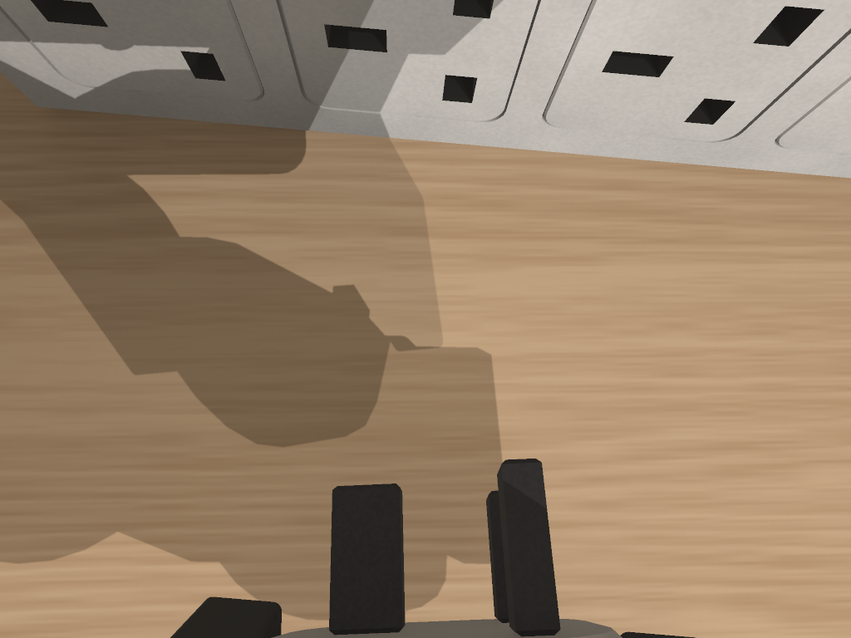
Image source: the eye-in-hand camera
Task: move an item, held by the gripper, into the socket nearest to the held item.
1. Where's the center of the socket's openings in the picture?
[404, 43]

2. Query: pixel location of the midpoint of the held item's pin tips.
[429, 483]

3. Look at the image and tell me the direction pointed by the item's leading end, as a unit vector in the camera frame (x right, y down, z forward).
[-0.04, -0.92, 0.40]

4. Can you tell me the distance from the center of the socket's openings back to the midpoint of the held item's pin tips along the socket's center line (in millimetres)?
65.2 mm

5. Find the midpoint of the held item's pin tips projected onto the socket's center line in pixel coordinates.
[365, 476]

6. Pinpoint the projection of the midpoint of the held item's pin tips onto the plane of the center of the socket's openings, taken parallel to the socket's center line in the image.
[462, 14]

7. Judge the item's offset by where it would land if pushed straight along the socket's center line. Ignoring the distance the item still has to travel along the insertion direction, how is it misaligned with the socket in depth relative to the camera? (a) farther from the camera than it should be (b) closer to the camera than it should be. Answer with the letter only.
b

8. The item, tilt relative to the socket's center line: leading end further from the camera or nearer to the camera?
further

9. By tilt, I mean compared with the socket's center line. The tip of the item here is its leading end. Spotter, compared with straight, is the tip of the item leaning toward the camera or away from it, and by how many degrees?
Away from the camera, 12°

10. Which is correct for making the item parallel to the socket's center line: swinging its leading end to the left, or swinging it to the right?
right

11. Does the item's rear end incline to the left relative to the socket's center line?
no
